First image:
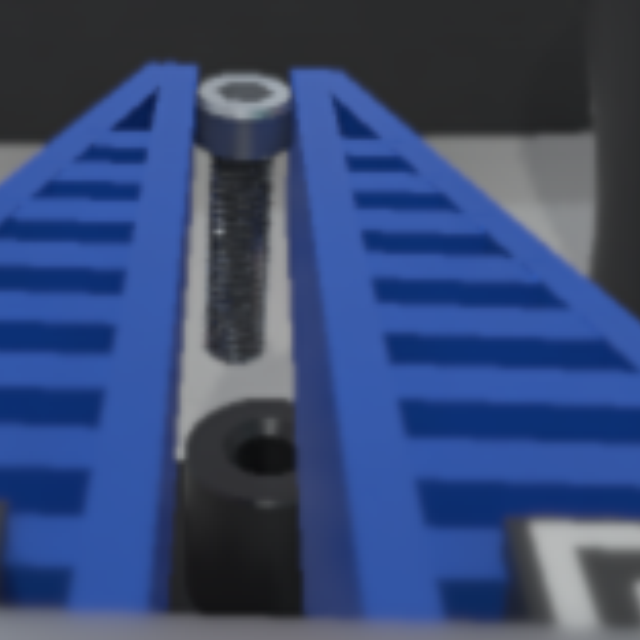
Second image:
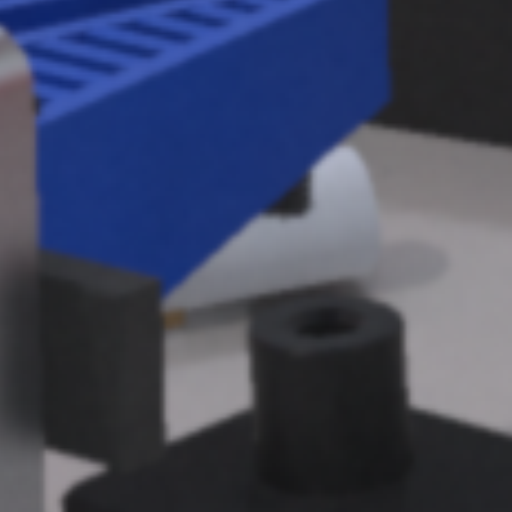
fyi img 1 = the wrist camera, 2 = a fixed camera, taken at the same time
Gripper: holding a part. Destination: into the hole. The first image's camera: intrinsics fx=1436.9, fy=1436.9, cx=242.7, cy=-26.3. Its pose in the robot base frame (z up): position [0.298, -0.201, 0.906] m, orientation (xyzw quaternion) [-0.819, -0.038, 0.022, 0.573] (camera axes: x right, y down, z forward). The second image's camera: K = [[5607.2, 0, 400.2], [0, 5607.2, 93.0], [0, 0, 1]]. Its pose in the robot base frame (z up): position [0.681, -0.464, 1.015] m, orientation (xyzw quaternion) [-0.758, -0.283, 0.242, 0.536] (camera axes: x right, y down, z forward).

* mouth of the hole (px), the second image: [325, 322]
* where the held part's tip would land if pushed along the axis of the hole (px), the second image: [293, 320]
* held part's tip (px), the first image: [234, 349]
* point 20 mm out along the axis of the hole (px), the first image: [270, 268]
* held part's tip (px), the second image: [284, 211]
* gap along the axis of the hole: 12.0 mm
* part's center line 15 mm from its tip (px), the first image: [240, 204]
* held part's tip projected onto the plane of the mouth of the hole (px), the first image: [233, 454]
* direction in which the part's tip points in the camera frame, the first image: [-0.04, 0.95, 0.29]
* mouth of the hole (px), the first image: [267, 446]

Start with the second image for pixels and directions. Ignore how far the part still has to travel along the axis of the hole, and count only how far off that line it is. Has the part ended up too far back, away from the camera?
Yes
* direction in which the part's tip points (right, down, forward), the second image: [0.01, 0.96, 0.29]

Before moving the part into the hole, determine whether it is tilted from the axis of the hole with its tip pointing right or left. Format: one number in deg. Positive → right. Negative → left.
-3
